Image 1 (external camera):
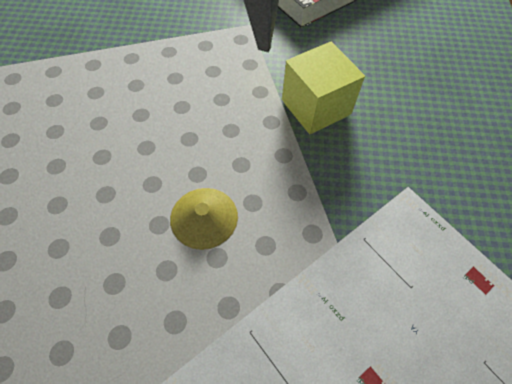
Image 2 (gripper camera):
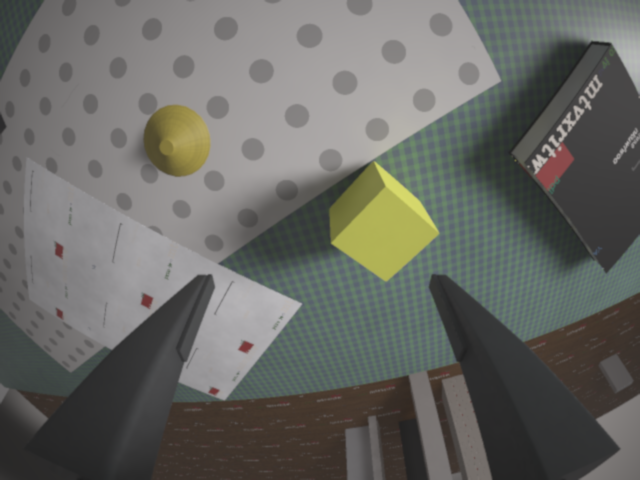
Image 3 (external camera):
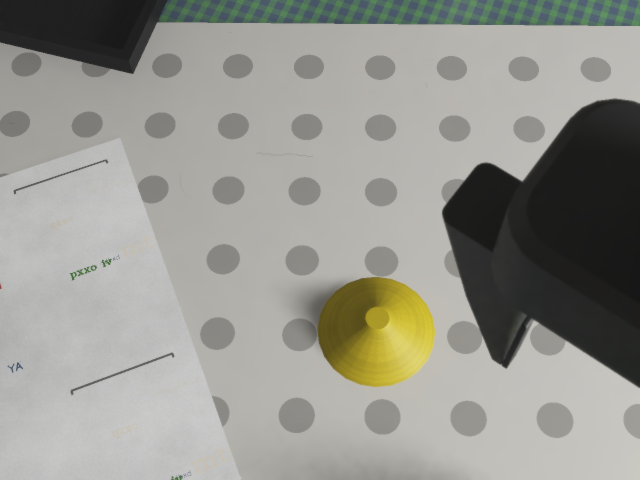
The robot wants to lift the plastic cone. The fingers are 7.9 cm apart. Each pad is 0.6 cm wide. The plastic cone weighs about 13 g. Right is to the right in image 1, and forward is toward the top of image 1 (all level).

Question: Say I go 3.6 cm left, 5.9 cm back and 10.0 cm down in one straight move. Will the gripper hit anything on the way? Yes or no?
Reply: No
